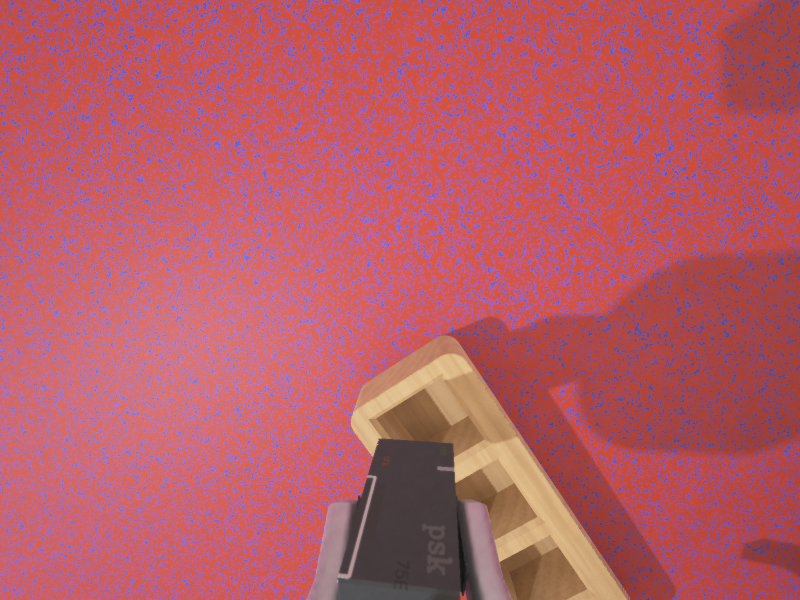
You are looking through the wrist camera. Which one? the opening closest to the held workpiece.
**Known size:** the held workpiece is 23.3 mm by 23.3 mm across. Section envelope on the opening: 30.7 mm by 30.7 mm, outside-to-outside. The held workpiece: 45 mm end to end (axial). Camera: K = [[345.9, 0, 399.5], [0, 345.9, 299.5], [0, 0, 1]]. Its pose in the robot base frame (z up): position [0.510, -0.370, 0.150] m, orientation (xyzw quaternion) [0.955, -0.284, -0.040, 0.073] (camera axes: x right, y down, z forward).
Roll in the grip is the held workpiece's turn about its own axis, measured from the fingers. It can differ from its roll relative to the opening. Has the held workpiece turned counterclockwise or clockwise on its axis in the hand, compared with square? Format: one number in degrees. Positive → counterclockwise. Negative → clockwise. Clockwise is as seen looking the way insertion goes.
0
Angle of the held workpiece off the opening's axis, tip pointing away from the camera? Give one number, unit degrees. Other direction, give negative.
-3
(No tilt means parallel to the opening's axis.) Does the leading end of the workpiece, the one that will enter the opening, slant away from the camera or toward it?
toward
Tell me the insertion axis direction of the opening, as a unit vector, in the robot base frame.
[0.00, 0.00, -1.00]
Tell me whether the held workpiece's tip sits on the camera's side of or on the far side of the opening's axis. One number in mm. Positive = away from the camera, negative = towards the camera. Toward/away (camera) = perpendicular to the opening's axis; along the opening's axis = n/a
+0.1
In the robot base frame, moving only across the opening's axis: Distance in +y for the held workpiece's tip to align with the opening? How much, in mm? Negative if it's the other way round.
-2.9
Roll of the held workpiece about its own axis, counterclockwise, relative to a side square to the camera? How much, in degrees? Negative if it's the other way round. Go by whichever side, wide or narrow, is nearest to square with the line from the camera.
+5
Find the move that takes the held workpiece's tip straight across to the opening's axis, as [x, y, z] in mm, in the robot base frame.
[5.3, -2.9, 0.0]
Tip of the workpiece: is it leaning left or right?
Right.
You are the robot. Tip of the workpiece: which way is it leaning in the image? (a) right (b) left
a
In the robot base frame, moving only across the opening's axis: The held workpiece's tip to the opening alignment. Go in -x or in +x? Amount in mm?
+x, 5.3 mm
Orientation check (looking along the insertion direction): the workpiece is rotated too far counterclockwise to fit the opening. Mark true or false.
False
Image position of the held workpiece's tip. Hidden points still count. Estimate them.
(415, 472)
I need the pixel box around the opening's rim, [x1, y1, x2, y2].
[375, 379, 485, 481]
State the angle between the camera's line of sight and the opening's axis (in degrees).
30°
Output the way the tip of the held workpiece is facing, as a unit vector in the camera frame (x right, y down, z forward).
[0.12, -0.21, 0.97]
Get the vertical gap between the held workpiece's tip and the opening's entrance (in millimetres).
23.6 mm
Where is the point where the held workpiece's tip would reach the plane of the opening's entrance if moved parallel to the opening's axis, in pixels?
(414, 432)
